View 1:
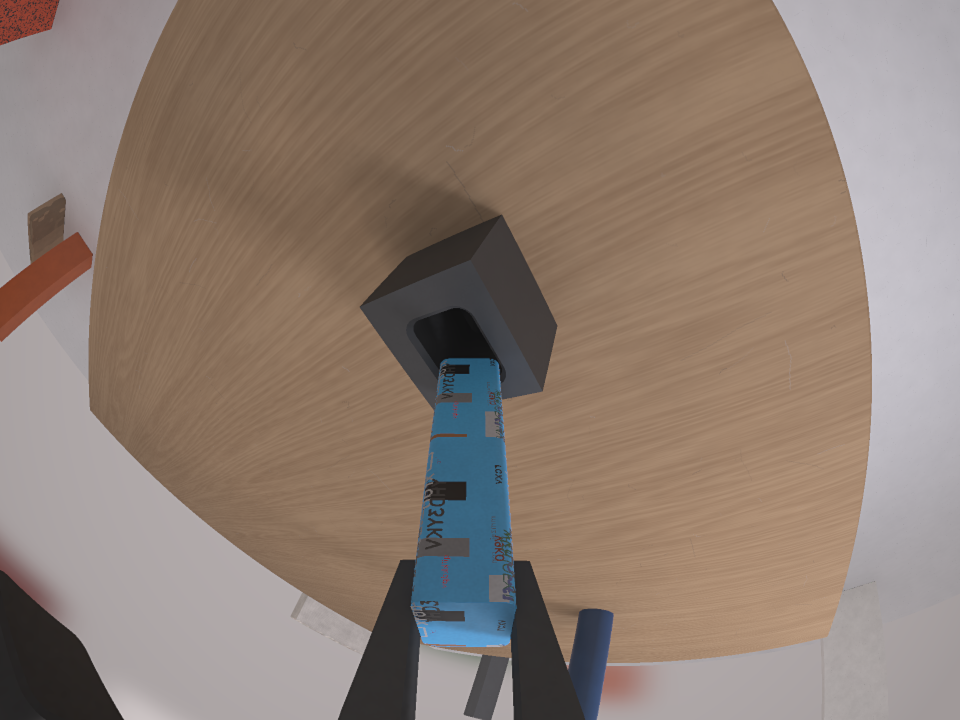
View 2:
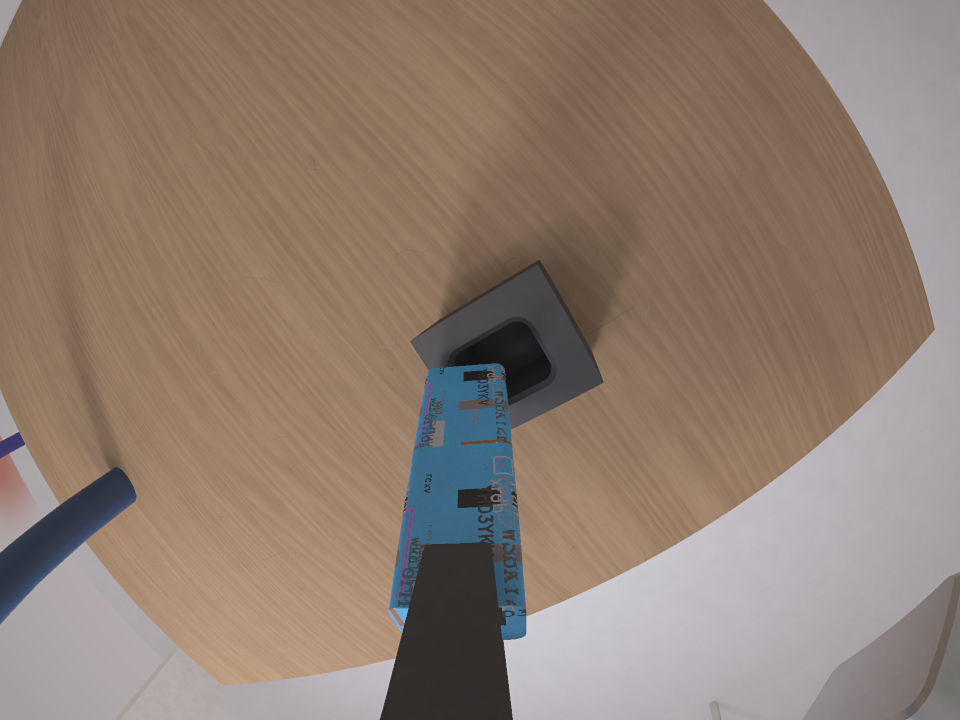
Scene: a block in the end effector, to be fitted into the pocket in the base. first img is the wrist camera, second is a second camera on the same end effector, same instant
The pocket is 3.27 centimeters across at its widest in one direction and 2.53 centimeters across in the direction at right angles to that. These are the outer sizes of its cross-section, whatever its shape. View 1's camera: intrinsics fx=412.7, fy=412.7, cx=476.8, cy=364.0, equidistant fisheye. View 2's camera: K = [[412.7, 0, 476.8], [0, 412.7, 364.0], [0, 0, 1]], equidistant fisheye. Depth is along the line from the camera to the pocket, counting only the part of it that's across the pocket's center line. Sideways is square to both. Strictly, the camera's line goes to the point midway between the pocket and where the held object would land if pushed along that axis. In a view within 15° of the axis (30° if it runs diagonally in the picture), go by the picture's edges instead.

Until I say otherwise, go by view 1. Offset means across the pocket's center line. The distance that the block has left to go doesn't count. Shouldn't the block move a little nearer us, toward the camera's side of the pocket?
Yes
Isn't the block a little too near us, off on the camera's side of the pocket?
No
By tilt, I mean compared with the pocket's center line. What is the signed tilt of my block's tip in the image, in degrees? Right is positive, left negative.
-12°
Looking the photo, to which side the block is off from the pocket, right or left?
Right
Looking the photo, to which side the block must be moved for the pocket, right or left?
Left
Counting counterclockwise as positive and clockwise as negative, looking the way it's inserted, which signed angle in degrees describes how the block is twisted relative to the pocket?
-28°
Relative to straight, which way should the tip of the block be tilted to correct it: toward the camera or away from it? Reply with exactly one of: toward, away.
toward
